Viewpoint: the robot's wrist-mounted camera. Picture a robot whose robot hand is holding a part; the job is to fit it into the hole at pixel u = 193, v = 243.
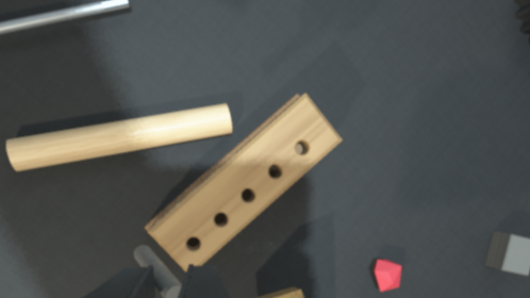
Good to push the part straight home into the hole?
Not yet. Tilt the part's rear end 14° left and 7° up in the image, pivoting on its tip. Shift the part 15.5 mm right and 3.8 mm down in the image. Then guide it straight in.

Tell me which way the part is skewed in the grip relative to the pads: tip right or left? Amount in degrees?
left, 20°

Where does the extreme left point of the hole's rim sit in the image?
(186, 244)

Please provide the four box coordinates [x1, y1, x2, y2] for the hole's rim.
[186, 236, 200, 250]

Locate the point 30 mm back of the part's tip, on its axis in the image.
(167, 284)

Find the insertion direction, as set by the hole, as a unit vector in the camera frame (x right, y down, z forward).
[-0.23, -0.16, 0.96]

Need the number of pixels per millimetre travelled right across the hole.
2.7

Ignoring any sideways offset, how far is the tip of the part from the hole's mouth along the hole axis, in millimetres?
Hard to tell from nearly end-on: about 48 to 70 mm. A look from the side would settle it.

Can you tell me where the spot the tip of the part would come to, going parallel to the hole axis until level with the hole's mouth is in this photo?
(151, 235)
